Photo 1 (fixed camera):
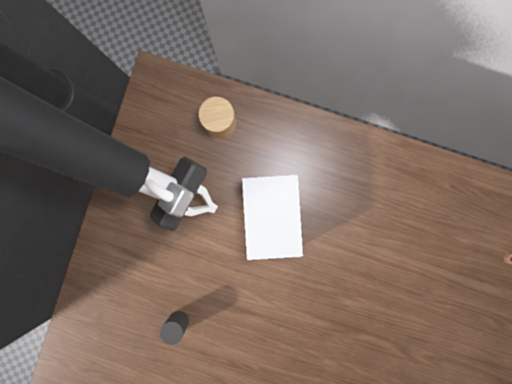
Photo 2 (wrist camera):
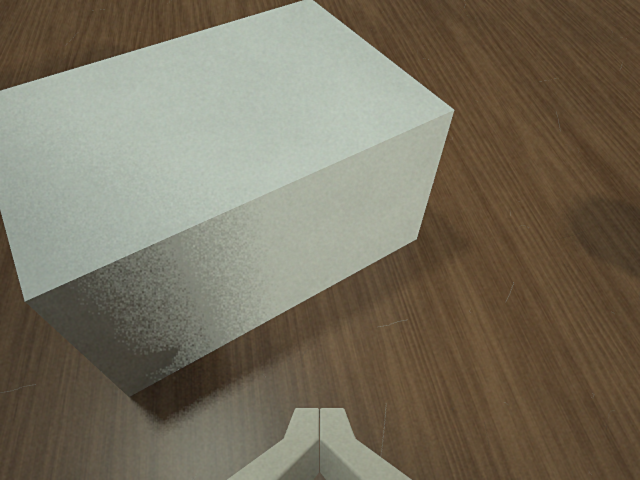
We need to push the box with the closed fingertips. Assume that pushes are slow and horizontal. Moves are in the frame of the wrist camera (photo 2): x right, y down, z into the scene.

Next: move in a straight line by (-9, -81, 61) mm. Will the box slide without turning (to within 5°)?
No.

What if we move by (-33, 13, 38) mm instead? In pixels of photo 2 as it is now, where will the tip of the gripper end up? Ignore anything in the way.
(229, 417)

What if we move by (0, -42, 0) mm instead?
(319, 273)
